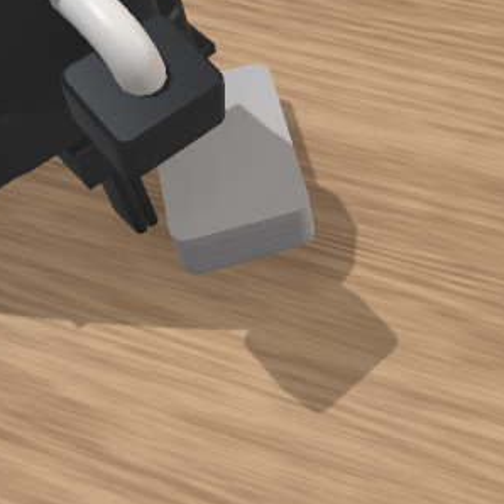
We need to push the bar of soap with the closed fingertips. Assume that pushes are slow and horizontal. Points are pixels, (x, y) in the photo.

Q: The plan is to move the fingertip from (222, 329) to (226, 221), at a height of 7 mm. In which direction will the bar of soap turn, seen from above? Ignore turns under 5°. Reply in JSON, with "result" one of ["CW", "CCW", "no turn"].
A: {"result": "no turn"}

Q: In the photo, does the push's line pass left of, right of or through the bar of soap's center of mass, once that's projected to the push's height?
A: Through it

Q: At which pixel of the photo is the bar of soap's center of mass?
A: (228, 163)

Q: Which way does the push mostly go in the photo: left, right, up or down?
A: up
